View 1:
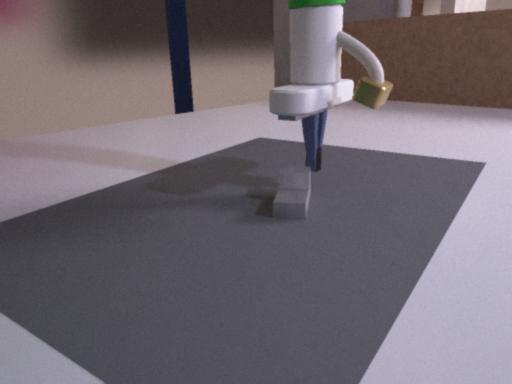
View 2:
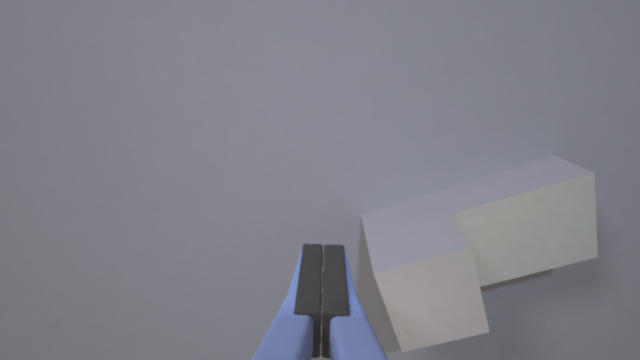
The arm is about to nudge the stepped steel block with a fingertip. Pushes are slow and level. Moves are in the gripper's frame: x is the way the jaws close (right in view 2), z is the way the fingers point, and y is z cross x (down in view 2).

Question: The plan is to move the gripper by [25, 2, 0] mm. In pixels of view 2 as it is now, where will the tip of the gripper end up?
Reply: [403, 271]

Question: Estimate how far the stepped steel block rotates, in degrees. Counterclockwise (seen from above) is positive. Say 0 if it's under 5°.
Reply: 0
